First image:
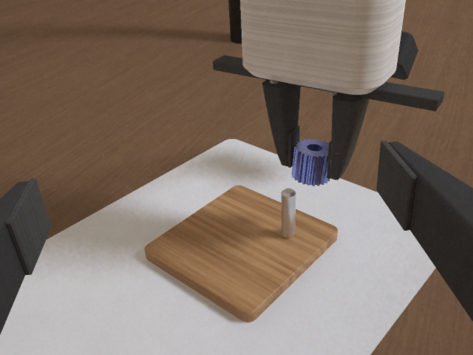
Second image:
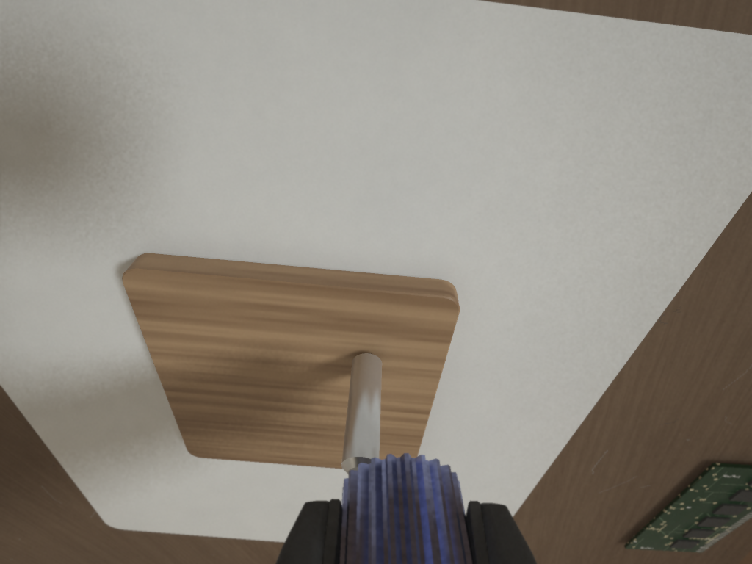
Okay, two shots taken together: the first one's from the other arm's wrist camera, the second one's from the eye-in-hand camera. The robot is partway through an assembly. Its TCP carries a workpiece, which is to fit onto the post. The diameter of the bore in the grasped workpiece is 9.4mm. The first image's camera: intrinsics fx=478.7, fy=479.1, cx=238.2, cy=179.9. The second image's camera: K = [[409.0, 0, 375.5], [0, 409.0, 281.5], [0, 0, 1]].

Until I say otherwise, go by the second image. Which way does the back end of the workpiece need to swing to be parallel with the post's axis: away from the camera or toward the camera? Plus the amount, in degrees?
4.1° away
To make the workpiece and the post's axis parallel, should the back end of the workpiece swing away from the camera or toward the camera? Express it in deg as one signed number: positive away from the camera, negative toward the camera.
+4.1
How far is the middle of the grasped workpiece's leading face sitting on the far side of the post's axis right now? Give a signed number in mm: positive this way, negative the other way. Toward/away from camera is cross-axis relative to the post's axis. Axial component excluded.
-11.1
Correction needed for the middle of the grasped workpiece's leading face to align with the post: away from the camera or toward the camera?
away
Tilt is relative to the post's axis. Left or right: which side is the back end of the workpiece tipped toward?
Right
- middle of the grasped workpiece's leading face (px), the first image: (310, 176)
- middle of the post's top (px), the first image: (288, 190)
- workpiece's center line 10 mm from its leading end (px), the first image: (312, 161)
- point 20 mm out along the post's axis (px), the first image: (289, 163)
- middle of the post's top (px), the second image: (359, 473)
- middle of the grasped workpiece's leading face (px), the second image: (400, 487)
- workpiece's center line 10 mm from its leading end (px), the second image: (404, 539)
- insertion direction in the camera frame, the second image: [0.04, -0.62, 0.78]
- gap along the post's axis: 8.1 mm
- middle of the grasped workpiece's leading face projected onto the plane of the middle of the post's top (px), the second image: (400, 450)
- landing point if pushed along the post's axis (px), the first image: (310, 186)
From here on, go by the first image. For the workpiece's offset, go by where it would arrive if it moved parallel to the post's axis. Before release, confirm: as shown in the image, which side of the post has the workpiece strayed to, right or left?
Right
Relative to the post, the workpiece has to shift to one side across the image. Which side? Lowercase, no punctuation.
left
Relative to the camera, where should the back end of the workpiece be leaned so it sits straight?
Toward the camera
